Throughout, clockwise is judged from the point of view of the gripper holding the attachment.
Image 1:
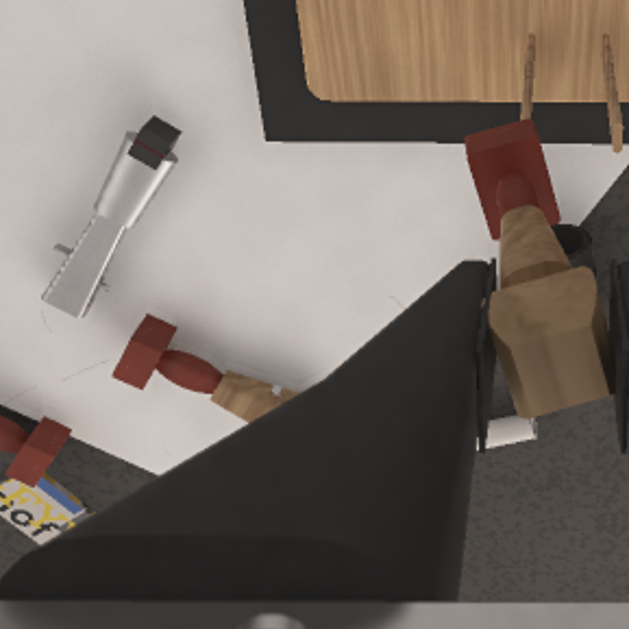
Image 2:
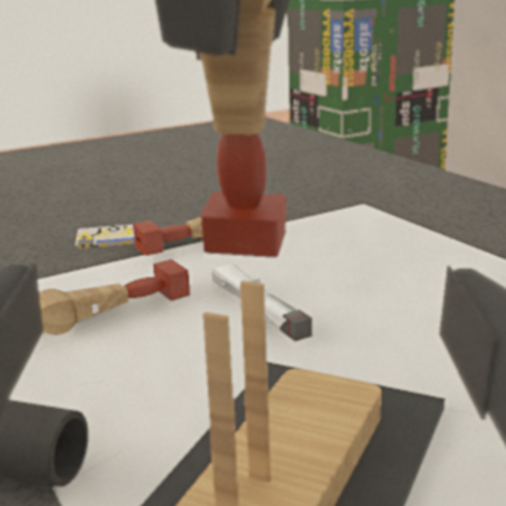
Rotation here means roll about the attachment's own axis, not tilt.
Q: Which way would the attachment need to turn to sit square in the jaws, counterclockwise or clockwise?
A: Clockwise
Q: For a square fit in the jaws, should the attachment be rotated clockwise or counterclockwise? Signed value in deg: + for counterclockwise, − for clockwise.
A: -14
